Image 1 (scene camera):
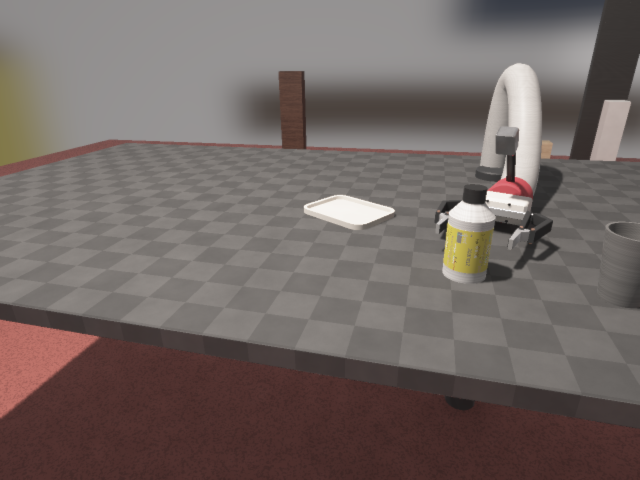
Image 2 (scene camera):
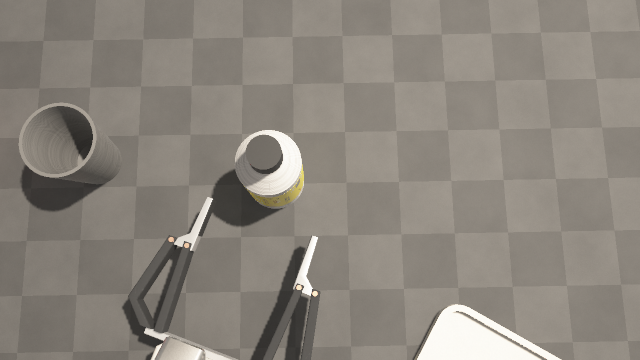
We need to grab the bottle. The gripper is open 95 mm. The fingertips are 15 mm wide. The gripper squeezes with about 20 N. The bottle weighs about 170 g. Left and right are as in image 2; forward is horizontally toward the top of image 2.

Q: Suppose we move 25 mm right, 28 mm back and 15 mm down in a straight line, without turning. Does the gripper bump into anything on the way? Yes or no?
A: Yes
